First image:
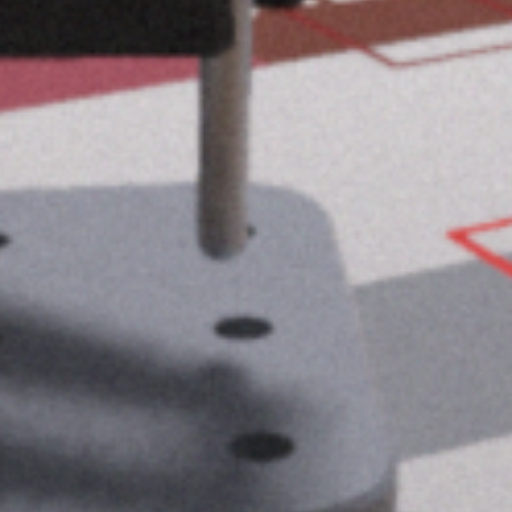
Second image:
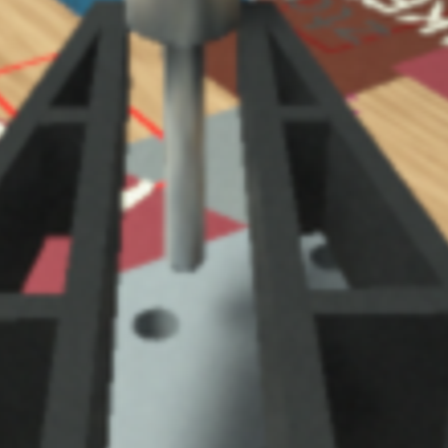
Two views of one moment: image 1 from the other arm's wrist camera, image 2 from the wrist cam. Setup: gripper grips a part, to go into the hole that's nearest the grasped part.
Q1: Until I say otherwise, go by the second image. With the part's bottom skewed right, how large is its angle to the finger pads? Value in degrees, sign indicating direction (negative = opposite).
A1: 0
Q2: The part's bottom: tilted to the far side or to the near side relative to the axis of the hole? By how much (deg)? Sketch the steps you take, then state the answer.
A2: If it were straight, the part would be seen about 52° from end-on
It's seen about 54° from end-on
Its top leans 54 - 52 = 2° to the far side, so its bottom points to the near side
Final answer: near side, 2 degrees
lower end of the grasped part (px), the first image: (221, 259)
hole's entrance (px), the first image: (242, 328)
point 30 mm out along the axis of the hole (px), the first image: (239, 30)
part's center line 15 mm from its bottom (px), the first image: (224, 108)
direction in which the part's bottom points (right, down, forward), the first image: [0.01, 0.88, 0.48]
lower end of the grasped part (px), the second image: (186, 269)
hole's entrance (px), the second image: (156, 324)
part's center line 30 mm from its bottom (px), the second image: (183, 45)
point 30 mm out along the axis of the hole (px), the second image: (151, 116)
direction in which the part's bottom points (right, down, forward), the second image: [0.00, 0.92, 0.40]
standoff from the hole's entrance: 8.6 mm
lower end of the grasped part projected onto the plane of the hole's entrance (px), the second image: (186, 325)
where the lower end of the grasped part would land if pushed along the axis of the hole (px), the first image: (223, 342)
